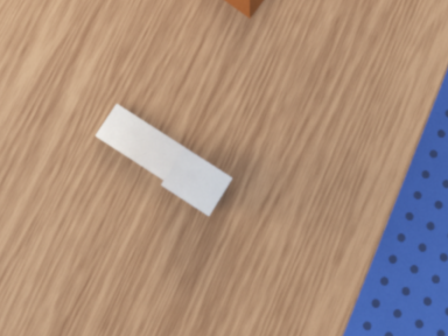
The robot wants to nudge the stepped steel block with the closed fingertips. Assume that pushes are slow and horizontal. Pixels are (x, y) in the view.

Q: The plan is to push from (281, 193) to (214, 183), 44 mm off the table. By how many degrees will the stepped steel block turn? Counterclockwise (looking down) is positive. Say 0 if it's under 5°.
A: 0
